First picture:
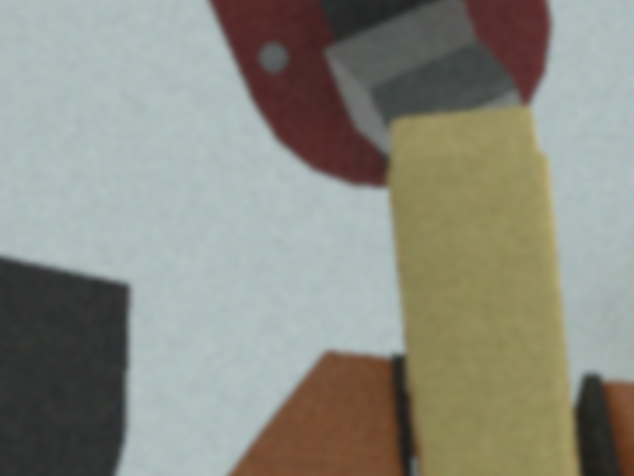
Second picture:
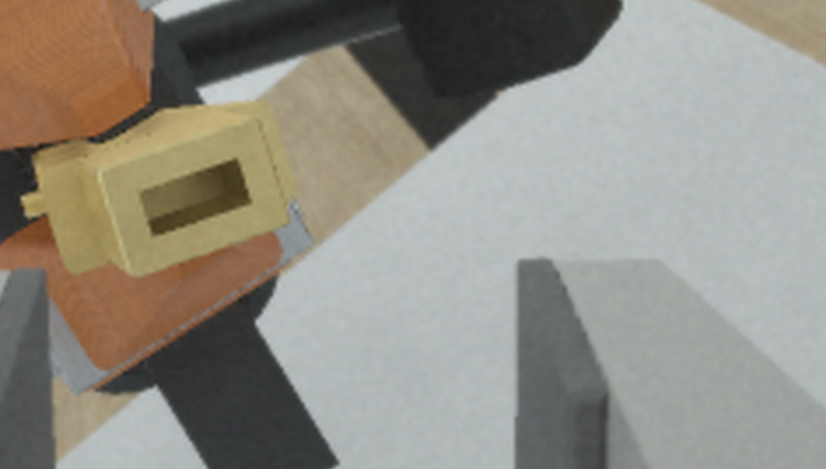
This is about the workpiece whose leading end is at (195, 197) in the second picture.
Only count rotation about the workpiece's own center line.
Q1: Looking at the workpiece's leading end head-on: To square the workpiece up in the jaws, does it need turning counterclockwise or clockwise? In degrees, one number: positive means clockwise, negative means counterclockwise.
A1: -13
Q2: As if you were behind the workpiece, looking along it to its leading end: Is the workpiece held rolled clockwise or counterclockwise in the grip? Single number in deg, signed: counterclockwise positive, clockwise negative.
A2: 13
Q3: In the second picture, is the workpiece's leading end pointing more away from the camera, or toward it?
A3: Toward
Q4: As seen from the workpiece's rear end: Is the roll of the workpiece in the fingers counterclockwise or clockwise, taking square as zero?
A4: Counterclockwise
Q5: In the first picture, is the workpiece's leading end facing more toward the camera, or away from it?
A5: Away
